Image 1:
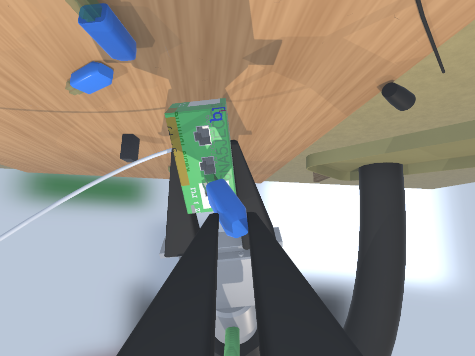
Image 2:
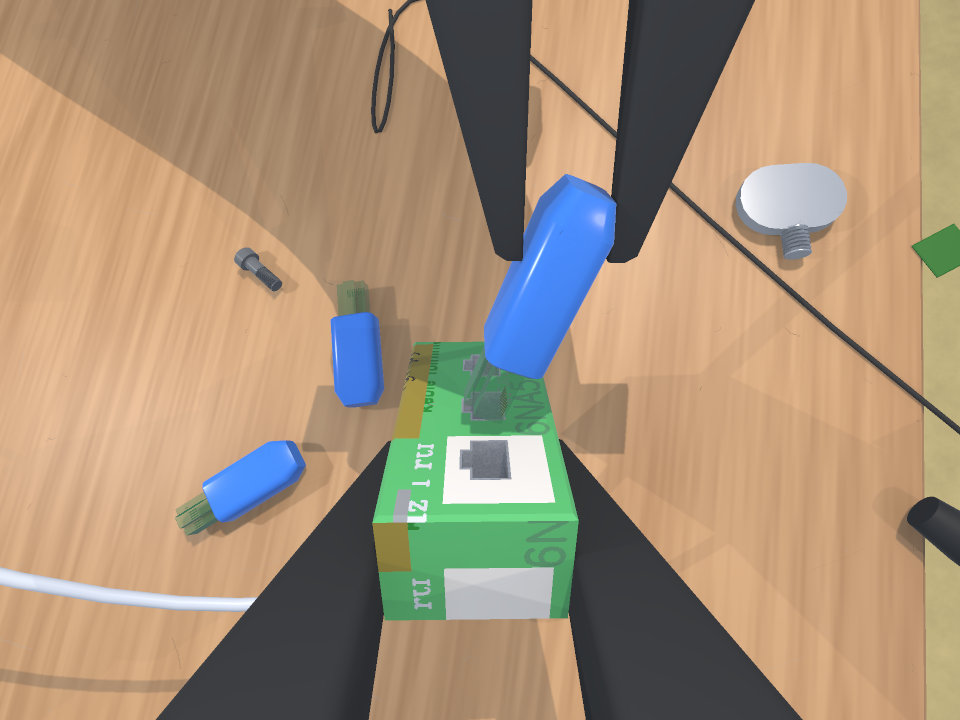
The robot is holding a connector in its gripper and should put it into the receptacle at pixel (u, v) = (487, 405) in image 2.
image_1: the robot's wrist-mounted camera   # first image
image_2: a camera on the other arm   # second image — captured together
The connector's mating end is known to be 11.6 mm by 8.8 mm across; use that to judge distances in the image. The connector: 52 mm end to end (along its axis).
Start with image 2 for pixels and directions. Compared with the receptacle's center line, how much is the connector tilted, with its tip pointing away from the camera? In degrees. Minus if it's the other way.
4
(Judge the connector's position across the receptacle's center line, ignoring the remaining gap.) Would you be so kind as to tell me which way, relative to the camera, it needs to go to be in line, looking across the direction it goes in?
Away from the camera
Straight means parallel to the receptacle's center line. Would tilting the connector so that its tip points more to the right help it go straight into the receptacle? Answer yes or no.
yes
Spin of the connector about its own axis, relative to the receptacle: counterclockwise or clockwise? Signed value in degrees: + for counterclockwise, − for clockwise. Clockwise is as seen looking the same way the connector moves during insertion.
1
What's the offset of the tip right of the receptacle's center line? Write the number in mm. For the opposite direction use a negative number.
-0.2
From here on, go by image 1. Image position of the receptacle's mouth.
[208, 165]
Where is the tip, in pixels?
[209, 180]
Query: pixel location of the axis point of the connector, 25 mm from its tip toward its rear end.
[222, 200]
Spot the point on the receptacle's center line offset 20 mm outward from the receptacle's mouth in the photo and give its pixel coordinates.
[206, 179]
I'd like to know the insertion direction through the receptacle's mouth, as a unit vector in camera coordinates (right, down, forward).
[-0.03, -0.47, 0.88]
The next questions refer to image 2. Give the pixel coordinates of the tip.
[486, 404]
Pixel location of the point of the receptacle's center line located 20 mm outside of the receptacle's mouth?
[487, 331]
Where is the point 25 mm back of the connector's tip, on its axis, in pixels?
[530, 312]
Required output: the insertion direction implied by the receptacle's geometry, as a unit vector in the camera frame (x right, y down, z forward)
[0.00, 0.89, 0.46]
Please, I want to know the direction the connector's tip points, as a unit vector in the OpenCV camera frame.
[-0.35, 0.80, 0.49]
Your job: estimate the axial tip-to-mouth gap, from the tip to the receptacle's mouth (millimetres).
5.6
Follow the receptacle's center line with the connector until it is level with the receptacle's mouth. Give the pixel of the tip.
[486, 425]
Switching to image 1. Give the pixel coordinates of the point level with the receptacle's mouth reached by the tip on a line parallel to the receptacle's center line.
[210, 176]
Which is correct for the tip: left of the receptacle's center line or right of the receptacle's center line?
Right
